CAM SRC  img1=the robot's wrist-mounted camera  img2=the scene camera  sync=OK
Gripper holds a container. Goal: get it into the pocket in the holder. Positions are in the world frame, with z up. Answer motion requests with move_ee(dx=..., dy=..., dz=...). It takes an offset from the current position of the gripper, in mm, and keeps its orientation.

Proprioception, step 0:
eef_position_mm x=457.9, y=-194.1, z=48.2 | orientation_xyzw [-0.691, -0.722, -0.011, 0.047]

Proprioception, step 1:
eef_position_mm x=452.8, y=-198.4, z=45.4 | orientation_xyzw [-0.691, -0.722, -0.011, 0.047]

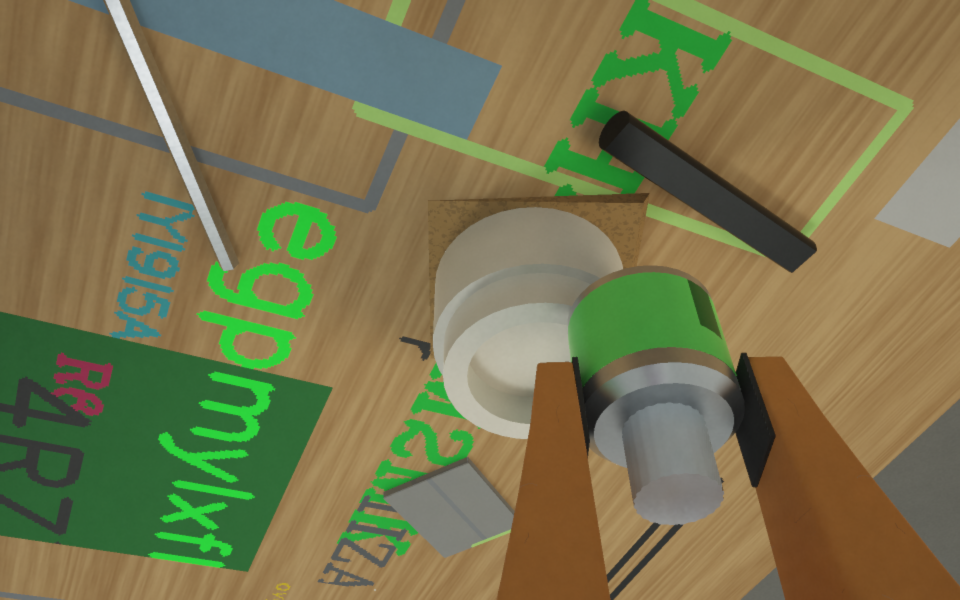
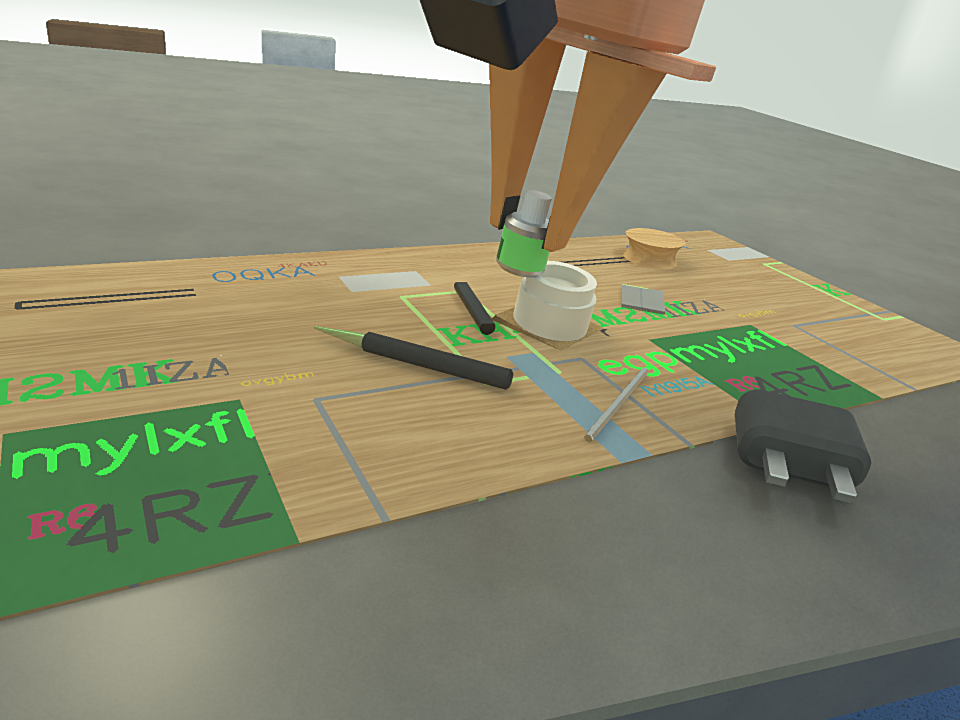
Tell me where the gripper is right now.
x=452.8, y=-198.4, z=45.4
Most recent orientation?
[-0.691, -0.722, -0.011, 0.047]
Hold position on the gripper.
move_ee(dx=0.0, dy=0.0, dz=0.0)
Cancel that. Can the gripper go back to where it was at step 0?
move_ee(dx=5.1, dy=4.3, dz=2.8)
